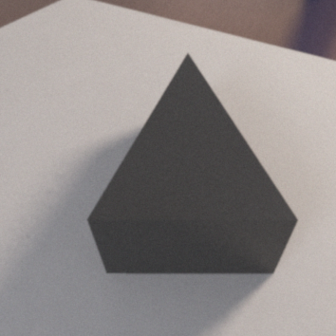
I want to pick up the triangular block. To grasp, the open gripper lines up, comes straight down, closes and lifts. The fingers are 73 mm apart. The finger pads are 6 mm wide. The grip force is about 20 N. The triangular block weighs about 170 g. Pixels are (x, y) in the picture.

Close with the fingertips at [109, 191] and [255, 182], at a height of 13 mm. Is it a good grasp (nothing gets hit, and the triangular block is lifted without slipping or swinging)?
Yes.
